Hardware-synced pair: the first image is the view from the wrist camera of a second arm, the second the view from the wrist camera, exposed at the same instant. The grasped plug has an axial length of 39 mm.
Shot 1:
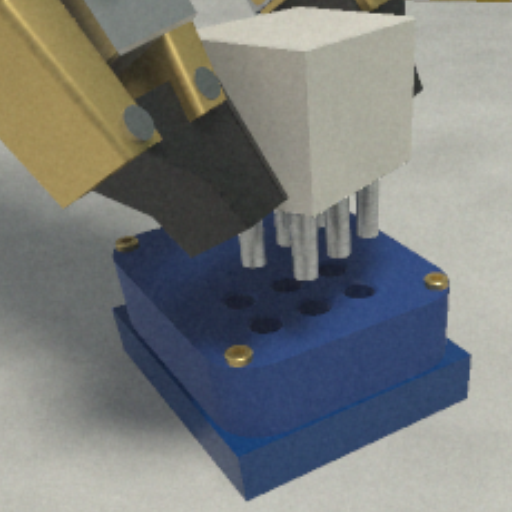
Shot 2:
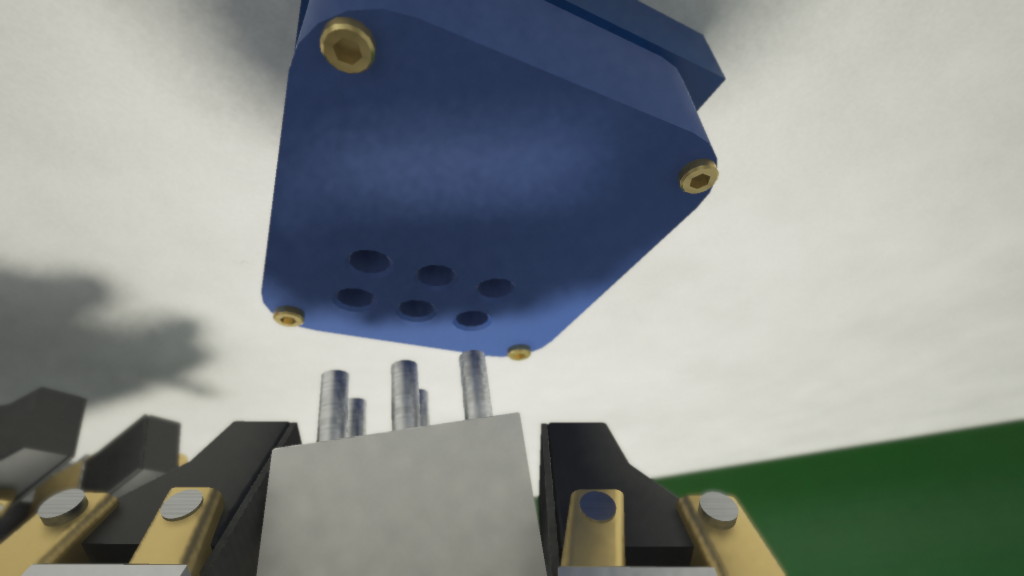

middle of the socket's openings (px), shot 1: [299, 294]
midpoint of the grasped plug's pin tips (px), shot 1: [313, 247]
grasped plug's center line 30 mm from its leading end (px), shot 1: [304, 81]
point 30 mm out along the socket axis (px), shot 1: [286, 155]
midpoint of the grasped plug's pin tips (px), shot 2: [410, 380]
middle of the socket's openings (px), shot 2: [425, 295]
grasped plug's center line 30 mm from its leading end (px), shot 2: [416, 559]
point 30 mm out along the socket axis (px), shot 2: [421, 454]
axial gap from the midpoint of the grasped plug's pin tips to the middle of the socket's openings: 14.1 mm
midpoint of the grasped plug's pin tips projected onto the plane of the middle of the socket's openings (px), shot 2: [413, 315]
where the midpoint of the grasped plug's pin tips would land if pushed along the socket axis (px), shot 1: [317, 309]
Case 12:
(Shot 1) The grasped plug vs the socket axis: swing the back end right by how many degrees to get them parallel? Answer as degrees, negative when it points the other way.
-1.5
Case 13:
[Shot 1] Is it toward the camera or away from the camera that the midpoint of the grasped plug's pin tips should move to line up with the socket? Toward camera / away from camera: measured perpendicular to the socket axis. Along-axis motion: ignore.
away
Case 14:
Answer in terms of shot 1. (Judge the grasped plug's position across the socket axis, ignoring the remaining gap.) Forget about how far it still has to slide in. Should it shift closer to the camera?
No
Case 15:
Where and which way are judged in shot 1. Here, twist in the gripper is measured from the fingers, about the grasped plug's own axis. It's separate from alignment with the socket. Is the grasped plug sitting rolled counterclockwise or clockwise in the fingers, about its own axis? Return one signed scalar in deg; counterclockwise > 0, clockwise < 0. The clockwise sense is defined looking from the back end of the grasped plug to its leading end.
1.0
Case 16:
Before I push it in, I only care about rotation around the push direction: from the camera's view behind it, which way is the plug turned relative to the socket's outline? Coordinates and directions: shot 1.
Counterclockwise
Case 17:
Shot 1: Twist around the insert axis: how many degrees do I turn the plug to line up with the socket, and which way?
26.7°, clockwise
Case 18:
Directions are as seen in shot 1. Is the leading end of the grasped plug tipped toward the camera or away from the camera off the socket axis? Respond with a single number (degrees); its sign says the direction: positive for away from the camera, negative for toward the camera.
-4.4
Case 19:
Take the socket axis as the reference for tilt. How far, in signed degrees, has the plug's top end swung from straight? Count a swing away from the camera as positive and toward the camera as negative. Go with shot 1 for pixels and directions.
+4.4°
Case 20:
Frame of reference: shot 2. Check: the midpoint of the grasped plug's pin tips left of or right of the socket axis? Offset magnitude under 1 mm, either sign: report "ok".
left
